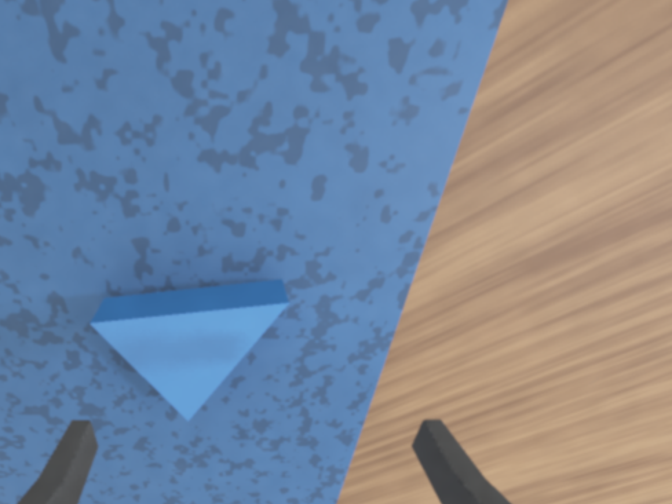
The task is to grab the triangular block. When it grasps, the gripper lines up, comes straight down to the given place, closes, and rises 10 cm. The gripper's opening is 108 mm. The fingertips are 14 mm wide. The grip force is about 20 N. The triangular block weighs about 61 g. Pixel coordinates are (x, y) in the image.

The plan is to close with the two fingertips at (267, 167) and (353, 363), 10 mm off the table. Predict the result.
The fingers miss it, and close on air.
